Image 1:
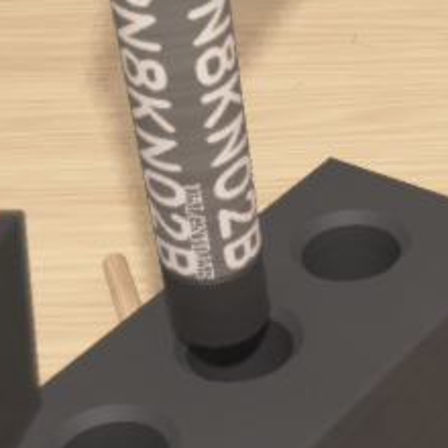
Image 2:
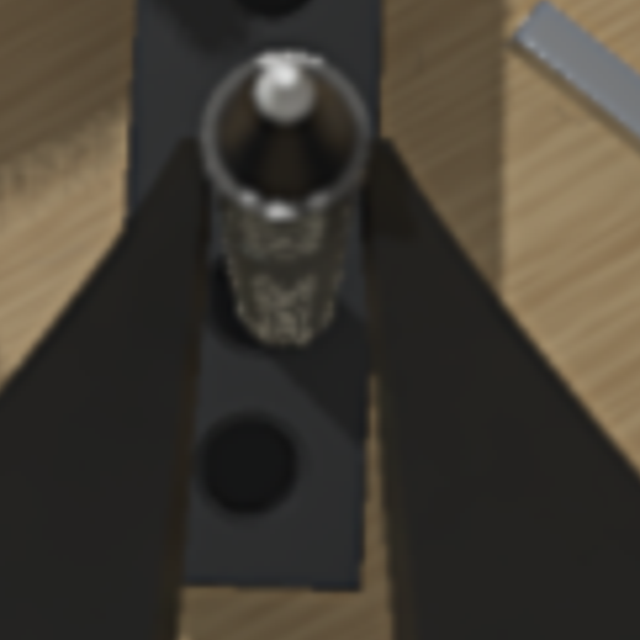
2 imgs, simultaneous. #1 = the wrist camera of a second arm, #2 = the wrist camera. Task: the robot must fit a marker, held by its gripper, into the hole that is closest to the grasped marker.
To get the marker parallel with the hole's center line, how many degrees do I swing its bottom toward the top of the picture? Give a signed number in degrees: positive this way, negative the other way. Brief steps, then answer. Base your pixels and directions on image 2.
Bottom at (285, 308)
50 mm back along its center line: (285, 262)
If it were straight, that would be at (311, 289)
The difference has a component of 27.0 px toward the top of the picture
At about 7.32 px/mm, that's 27.0 / 7.32 = 3.7 mm
Its upper end leans asin(3.7 / 50) = 4° that way, so its bottom points toward the bottom of the picture
So: +4
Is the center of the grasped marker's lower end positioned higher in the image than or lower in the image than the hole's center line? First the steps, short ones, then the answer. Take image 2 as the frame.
Bottom at (285, 308), hole at (259, 299)
Gap along the axis ≈ 1.8 mm
Pushed straight in, it lands at (284, 309)
Its miss has a component of 9.8 px toward the bottom of the picture
Scale that way ≈ 5.95 px/mm
Offset = 9.8 / 5.95 = 1.6 mm
So: Lower
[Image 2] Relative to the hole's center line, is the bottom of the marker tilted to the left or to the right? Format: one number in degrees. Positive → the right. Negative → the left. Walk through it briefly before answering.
Bottom at (285, 308)
50 mm back along its center line: (285, 262)
If it were straight, that would be at (311, 289)
The difference has a component of 25.9 px to the left
At about 7.32 px/mm, that's 25.9 / 7.32 = 3.5 mm
Its upper end leans asin(3.5 / 50) = 4° that way, so its bottom points to the right
So: +4
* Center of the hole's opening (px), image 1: (238, 339)
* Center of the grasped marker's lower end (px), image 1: (221, 316)
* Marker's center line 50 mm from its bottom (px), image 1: (177, 45)
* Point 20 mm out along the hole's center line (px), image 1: (221, 232)
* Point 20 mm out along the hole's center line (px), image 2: (266, 292)
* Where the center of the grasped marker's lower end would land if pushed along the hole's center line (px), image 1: (222, 325)
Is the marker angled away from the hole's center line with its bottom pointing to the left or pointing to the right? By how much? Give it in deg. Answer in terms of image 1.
0°
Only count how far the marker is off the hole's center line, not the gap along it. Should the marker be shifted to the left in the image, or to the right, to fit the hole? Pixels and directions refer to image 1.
It should be shifted to the right.
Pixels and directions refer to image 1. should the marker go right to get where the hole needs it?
yes
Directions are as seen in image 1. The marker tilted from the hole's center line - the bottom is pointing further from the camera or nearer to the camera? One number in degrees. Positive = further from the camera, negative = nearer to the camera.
+6
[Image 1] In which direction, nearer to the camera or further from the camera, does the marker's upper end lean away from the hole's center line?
Nearer
